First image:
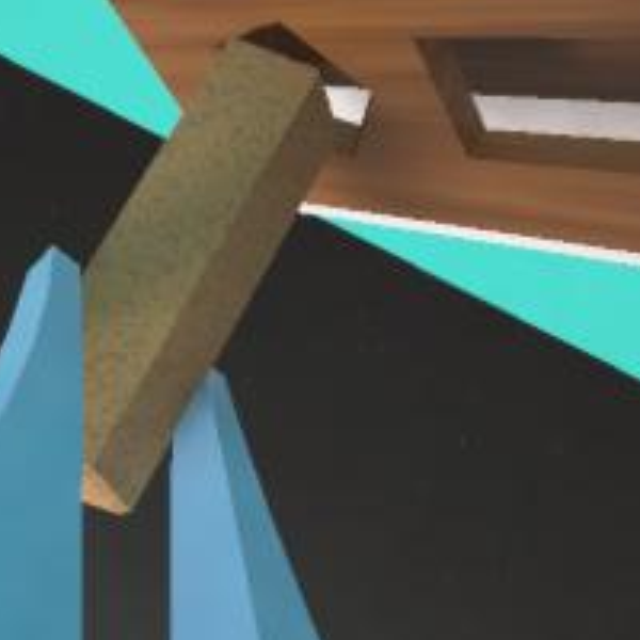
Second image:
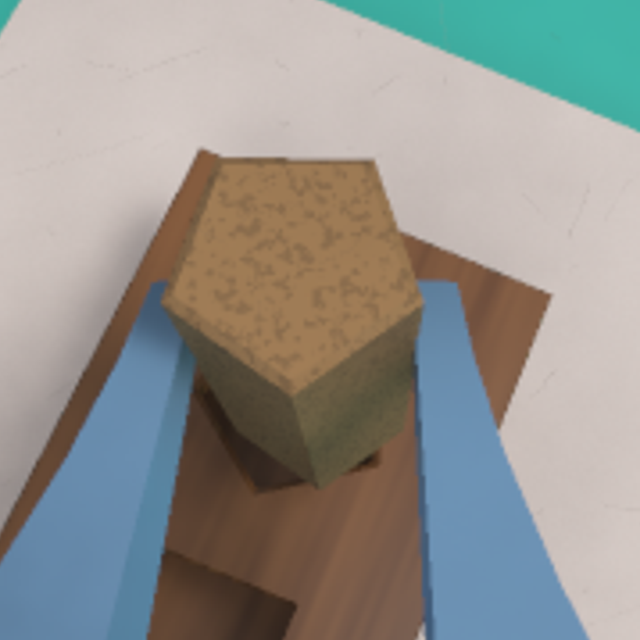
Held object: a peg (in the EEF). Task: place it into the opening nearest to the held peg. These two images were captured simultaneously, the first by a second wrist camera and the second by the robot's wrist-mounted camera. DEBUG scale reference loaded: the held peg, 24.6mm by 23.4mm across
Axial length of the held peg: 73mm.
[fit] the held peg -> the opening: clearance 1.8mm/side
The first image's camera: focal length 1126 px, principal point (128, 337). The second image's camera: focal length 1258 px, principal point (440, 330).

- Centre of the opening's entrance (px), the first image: (293, 91)
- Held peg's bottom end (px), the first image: (275, 89)
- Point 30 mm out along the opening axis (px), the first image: (197, 228)
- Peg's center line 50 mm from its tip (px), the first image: (126, 341)
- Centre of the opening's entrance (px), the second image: (298, 396)
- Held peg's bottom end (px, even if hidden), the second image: (321, 405)
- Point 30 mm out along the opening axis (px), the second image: (299, 339)
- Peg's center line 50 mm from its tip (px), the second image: (304, 320)
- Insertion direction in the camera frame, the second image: [-0.11, 0.30, 0.95]
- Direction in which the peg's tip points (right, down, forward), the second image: [-0.06, 0.25, 0.97]
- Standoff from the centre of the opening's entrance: 3.5 mm
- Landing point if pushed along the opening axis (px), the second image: (320, 410)
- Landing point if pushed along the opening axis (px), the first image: (286, 73)
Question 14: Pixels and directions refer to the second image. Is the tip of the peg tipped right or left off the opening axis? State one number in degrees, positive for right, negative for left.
3
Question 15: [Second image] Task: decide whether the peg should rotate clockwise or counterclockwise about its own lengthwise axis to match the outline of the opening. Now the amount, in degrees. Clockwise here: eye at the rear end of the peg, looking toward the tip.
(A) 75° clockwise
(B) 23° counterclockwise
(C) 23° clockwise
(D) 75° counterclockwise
C
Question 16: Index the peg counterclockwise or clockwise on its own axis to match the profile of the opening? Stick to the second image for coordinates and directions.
Clockwise
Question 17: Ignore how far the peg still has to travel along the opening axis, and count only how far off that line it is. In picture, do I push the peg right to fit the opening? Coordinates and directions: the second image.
No
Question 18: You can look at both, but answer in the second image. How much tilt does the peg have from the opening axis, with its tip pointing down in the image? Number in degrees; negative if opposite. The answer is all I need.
-3
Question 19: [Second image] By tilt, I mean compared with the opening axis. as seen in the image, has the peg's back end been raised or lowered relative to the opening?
it's been lowered.
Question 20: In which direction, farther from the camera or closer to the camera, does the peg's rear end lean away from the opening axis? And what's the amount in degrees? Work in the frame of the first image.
Closer, 2°
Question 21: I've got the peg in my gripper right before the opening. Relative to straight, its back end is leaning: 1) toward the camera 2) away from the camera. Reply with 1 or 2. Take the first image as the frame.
1
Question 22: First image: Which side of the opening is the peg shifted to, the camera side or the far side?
The camera side, 3.1 mm.
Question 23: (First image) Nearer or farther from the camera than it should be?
nearer
